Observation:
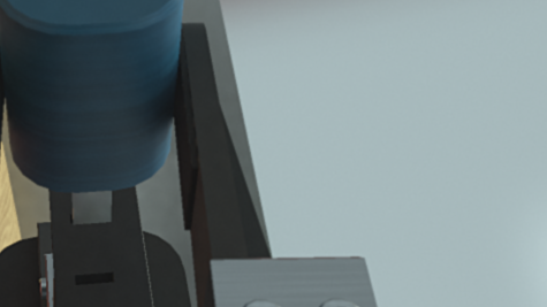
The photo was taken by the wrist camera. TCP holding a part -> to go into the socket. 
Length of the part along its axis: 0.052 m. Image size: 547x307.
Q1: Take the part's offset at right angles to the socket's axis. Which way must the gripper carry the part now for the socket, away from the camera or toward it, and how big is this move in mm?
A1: Toward the camera, 3.6 mm.

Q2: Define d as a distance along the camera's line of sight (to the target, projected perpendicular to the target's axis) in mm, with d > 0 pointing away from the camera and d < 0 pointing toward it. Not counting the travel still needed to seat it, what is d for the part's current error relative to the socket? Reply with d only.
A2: 3.6

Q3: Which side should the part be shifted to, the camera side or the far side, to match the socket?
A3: The camera side, 3.6 mm.

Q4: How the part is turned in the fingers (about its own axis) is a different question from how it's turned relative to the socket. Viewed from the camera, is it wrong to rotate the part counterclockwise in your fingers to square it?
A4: Yes
